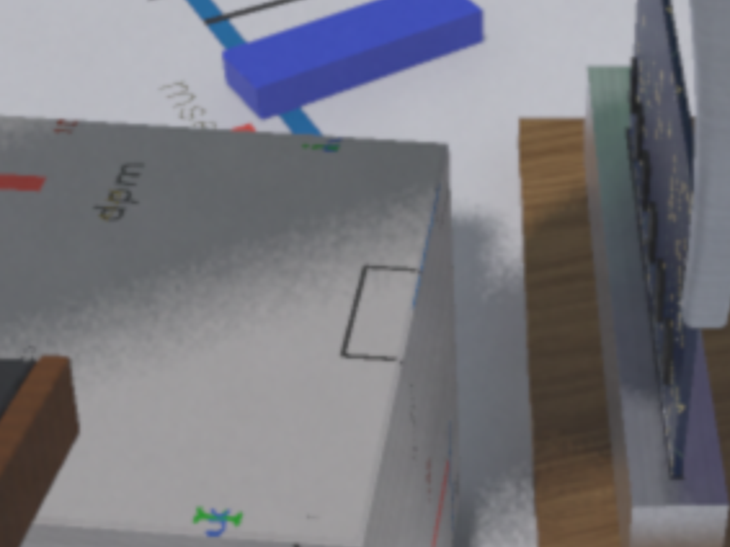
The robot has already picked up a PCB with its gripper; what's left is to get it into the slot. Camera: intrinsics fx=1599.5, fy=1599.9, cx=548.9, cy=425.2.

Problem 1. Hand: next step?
It's lined up and straight, so guide it straight in.
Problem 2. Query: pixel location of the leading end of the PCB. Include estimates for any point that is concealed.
(652, 282)
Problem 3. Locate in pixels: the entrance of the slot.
(651, 282)
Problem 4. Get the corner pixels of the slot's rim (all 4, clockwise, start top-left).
(625, 132), (637, 132), (683, 471), (668, 471)
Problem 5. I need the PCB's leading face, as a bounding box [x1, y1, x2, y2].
[629, 134, 680, 466]
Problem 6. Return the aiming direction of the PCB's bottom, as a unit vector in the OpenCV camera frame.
[-0.02, 0.70, 0.71]
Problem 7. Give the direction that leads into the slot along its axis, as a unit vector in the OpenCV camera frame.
[-0.02, 0.70, 0.71]
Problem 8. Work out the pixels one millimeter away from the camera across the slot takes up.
3.8
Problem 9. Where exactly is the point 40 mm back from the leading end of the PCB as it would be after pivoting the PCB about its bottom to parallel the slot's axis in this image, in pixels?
(668, 79)
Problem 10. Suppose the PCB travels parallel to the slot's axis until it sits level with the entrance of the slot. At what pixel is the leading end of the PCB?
(652, 282)
